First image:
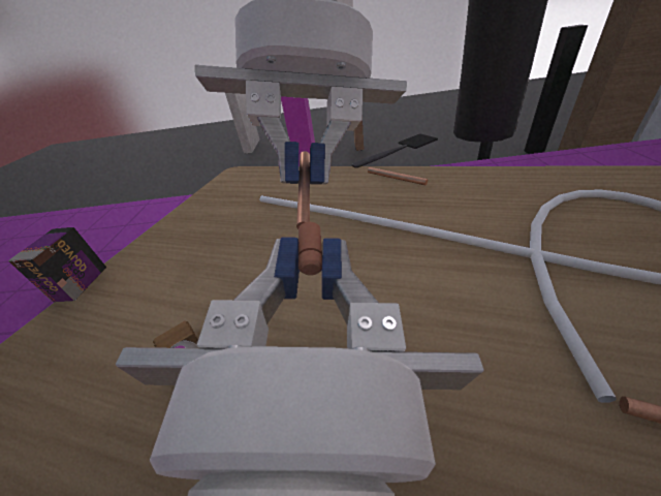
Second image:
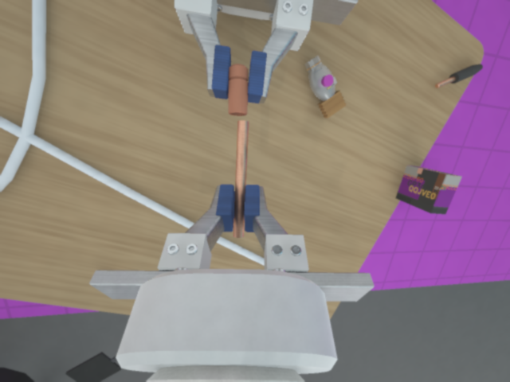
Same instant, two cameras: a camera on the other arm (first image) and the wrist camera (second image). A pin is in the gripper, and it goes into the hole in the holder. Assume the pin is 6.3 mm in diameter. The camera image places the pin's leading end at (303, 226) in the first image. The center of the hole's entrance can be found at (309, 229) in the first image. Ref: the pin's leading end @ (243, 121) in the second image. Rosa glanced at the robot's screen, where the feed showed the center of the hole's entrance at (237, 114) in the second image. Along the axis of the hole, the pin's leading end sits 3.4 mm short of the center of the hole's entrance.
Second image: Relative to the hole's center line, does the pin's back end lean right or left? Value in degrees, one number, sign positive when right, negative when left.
-1
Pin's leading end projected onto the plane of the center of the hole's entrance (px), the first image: (303, 231)
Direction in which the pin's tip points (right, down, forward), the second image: [0.05, -0.99, -0.15]
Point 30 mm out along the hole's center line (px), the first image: (308, 190)
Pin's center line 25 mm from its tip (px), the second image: (241, 167)
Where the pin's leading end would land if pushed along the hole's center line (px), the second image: (243, 115)

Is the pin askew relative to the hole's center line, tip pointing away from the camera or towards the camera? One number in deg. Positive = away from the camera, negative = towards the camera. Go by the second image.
-1
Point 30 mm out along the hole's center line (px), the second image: (237, 169)

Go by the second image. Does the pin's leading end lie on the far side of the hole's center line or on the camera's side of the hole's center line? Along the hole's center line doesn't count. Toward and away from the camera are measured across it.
Far side
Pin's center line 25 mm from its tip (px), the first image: (303, 195)
